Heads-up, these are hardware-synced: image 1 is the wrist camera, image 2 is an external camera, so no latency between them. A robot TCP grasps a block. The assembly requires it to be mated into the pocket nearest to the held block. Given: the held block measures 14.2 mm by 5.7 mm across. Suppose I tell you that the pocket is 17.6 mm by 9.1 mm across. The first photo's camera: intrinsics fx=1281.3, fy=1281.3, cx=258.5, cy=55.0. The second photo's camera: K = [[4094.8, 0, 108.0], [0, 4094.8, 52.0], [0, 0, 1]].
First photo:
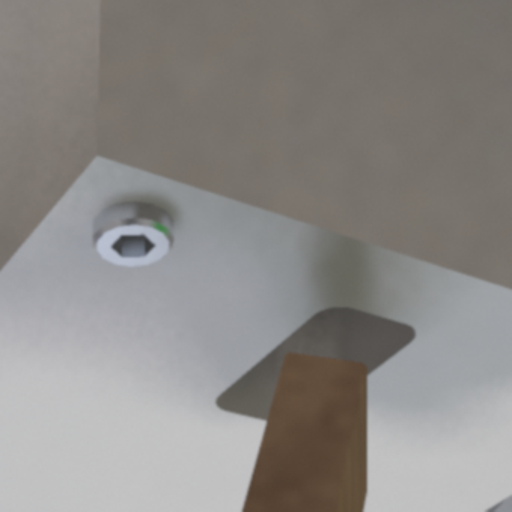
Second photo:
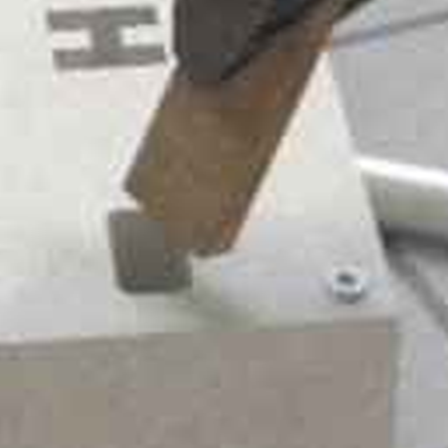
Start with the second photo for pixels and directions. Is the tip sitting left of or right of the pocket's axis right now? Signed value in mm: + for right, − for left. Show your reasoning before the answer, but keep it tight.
Tip at [175, 220], pocket at [149, 250]
Gap along the axis ≈ 7.1 mm
Pushed straight in, it lands at [175, 270]
Its miss has a component of 26.0 px right
Scale that way ≈ 8.53 px/mm
Offset = 26.0 / 8.53 = 3.0 mm
Answer: 3.0
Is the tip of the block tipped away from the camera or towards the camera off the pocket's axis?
towards
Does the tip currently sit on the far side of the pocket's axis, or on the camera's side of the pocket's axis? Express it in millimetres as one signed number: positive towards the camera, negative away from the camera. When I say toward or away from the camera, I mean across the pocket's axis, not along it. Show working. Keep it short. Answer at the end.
The second photo: tip at [175, 220], pocket at [149, 250]
The first photo: tip at [328, 423], pocket at [312, 369]
Let g be the gap along the axis, d the offset away from the second photo's camera, and s the offset to the right in the second photo
s ≈ 3.1 mm
In the second photo it looks 3.4 mm out along the axis: 0.81 g + 0.58 d = 3.4
In the first photo it looks 0.7 mm across the axis (right is positive): -0.7 d - 0.71 s = 0.7
Solving: g = 7.2 mm, d = -4.1 mm
Answer: 4.1
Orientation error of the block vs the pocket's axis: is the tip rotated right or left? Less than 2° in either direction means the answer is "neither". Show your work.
Tip at [175, 220]
10 mm back along its center line: [206, 152]
If it were straight, that would be at [175, 149]
The difference has a component of 30.4 px right
At about 8.73 px/mm, that's 30.4 / 8.73 = 3.5 mm
Its tail end leans asin(3.5 / 10) = 20° that way, so its tip points left
Answer: left
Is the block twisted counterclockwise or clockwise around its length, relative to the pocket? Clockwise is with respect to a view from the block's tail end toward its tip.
counterclockwise
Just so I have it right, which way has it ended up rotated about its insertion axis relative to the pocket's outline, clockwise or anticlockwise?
Anticlockwise
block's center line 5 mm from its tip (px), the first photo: [314, 481]
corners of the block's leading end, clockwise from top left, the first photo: [285, 350], [367, 361], [368, 491], [292, 479]
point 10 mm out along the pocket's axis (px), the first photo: [326, 492]
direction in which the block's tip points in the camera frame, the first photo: [0.23, -0.57, 0.79]
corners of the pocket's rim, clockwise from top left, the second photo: [102, 210], [178, 205], [197, 291], [119, 296]
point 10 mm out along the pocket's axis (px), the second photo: [149, 180]
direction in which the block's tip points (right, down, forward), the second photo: [-0.34, 0.80, 0.48]
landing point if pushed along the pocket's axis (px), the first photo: [318, 335]
